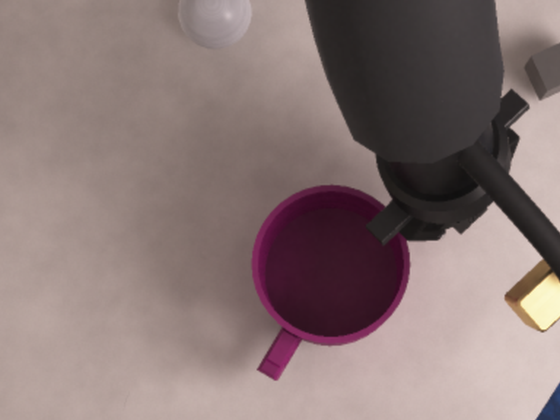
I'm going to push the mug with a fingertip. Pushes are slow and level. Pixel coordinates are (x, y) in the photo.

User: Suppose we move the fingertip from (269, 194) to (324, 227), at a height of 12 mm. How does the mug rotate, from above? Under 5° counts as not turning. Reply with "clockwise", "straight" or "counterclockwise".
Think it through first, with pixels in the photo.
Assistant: In the photo, it goes mostly right.
The center of mass is at (325, 278).
The push's line passes above the center of mass.
Pushing right, above the center of mass, turns it clockwise.
Answer: clockwise
